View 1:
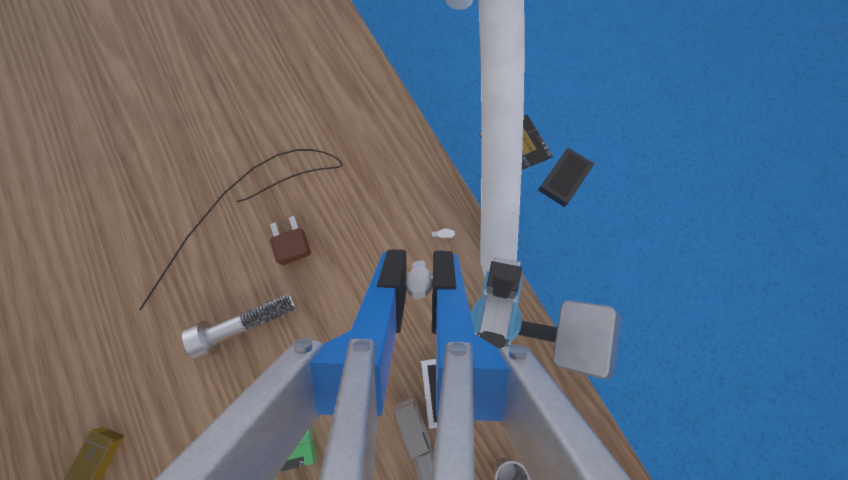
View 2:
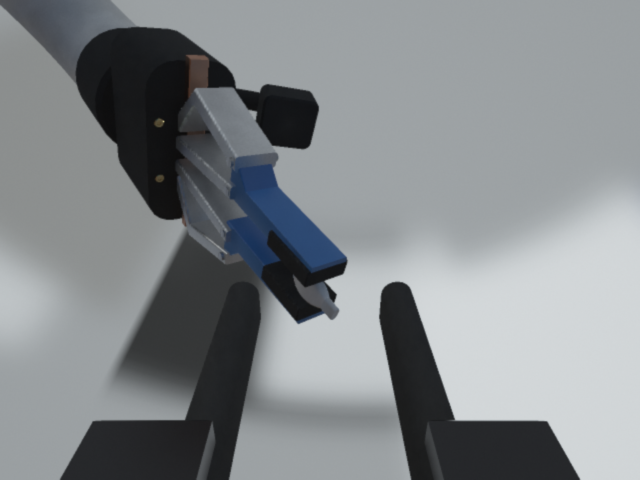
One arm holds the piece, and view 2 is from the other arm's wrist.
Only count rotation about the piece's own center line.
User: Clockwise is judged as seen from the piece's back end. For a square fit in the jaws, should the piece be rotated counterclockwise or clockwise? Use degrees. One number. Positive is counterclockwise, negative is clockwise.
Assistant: -11
